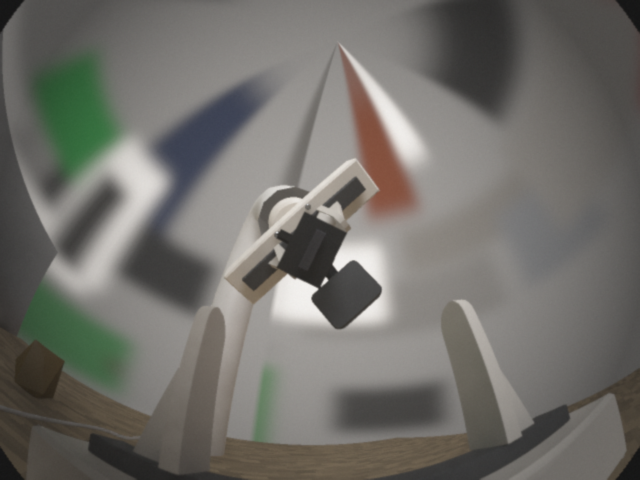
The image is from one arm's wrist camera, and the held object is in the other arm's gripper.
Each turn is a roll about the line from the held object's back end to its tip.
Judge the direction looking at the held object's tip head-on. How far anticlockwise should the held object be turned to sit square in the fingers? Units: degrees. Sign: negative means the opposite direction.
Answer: -21
